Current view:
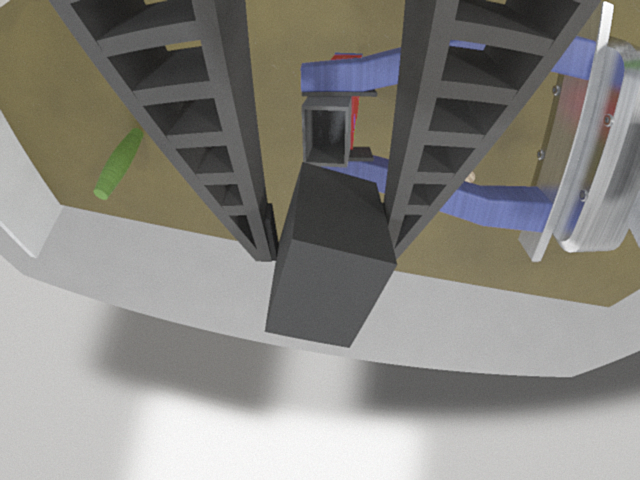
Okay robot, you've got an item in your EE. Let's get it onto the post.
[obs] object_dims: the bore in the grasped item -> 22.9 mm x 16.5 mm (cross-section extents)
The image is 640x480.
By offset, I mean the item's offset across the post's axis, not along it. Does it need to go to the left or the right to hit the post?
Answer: left
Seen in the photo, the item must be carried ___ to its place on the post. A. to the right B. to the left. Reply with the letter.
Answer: B
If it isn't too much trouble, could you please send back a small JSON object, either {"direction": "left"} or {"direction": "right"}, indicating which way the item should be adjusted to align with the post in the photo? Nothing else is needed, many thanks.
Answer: {"direction": "left"}
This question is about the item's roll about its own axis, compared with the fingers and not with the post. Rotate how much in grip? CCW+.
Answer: +17°
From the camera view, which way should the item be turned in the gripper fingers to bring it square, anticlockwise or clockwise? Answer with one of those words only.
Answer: anticlockwise
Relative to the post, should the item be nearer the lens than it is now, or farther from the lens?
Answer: Nearer
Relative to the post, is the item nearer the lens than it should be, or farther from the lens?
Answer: Farther
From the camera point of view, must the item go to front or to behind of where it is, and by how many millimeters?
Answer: To front, 8.9 mm
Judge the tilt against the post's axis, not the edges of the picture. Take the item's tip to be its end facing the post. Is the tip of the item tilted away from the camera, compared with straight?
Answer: Yes
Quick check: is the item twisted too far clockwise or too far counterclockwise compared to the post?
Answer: clockwise
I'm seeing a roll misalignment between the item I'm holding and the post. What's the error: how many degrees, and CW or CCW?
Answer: 17° CW
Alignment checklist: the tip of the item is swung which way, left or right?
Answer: left
